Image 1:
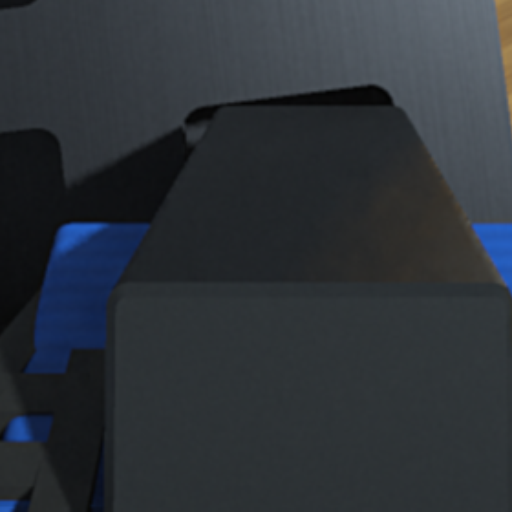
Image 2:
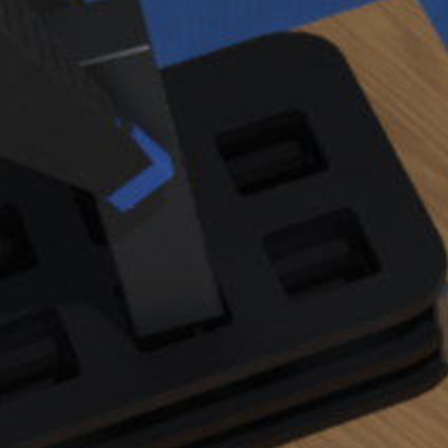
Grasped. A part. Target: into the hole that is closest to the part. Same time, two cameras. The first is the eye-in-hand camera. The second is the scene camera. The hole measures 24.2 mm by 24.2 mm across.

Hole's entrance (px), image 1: (299,203)
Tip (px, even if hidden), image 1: (310,203)
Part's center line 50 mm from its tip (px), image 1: (310,329)
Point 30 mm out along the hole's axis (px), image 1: (322,255)
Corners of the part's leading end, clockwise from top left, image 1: (219,111), (401,111), (402,296), (219,296)
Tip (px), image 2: (173,297)
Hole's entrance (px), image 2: (172,304)
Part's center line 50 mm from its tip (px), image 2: (127,137)
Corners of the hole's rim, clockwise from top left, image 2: (110,286), (205,254), (236,322), (139,356)
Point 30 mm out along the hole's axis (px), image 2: (151,217)
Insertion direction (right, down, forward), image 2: [0.07, 0.64, 0.77]
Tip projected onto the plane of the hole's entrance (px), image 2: (175,307)
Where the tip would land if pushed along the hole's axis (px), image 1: (308,198)
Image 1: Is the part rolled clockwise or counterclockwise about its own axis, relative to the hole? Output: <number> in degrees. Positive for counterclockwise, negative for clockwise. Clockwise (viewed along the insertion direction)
-7
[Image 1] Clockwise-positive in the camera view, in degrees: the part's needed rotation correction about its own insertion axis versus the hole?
-7°
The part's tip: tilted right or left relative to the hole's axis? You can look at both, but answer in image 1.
Right
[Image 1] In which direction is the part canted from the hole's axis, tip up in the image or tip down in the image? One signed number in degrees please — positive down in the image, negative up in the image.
-1
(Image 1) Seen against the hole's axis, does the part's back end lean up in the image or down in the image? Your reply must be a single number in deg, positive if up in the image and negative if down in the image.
-1
